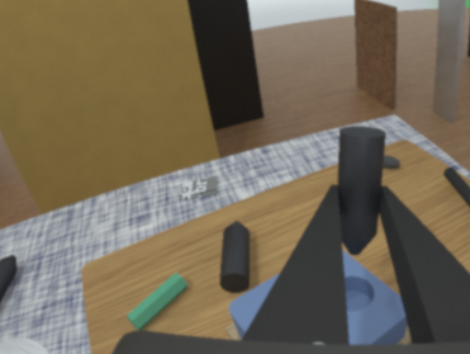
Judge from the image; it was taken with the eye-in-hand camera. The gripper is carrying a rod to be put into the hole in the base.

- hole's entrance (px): (351, 293)
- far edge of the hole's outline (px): (352, 276)
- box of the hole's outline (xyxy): [329, 276, 374, 311]
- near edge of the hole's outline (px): (351, 311)
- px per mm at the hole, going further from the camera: 1.4
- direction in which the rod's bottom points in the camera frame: [-0.01, 0.91, 0.42]
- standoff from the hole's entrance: 32 mm
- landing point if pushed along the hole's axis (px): (354, 293)
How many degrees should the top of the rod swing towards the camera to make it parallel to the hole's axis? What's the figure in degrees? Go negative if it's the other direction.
14.5
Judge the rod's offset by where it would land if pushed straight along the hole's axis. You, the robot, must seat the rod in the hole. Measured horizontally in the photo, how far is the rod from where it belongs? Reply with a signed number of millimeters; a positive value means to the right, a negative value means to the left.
+1 mm
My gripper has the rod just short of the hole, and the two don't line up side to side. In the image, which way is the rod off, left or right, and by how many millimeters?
Right, 1 mm
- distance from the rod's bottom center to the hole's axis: 1 mm
